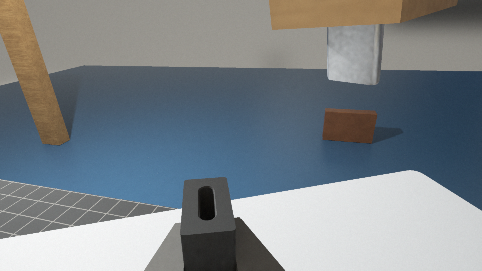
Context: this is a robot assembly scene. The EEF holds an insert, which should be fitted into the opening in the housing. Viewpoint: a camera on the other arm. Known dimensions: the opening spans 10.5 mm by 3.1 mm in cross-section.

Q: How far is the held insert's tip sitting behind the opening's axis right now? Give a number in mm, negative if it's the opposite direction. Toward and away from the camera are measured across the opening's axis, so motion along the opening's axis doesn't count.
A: 5.8
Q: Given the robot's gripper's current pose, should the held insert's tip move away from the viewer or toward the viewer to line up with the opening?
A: toward
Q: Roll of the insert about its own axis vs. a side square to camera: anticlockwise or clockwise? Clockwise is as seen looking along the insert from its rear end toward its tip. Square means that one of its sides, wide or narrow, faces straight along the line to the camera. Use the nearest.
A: clockwise
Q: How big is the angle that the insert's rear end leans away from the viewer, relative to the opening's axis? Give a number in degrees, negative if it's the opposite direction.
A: -2
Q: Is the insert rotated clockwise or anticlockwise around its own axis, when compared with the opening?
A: anticlockwise
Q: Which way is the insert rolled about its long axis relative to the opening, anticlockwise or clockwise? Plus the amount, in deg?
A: 28 degrees anticlockwise
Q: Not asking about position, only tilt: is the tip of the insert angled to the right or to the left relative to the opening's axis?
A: right
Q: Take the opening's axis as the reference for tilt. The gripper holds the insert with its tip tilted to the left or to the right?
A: The tip is tilted to the right.
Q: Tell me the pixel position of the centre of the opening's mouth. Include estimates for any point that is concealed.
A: (206, 201)
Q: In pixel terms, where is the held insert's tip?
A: (351, 80)
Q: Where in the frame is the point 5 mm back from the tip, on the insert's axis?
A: (352, 50)
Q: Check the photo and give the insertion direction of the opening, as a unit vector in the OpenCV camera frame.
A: [0.00, 0.91, 0.42]
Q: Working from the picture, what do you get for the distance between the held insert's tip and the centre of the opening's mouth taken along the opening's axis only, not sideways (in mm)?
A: 24.0
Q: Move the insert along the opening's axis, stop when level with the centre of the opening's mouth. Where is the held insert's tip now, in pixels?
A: (330, 196)
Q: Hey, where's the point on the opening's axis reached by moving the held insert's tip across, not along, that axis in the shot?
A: (200, 83)
